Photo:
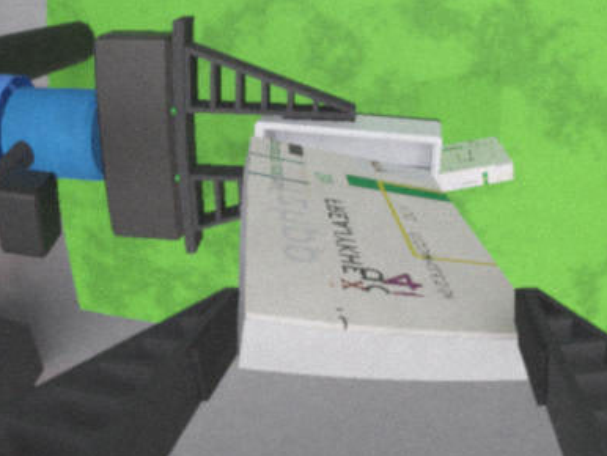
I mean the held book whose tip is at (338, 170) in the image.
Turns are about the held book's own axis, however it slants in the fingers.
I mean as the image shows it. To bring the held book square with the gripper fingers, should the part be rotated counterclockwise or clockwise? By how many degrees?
Counterclockwise, 19°
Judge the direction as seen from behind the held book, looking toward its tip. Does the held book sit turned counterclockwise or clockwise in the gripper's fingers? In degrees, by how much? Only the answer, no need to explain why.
Clockwise, 19°
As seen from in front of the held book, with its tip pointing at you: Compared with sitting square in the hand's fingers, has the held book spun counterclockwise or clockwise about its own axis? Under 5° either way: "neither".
Counterclockwise
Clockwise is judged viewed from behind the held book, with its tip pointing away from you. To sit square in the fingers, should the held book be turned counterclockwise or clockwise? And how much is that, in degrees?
Counterclockwise, 19°
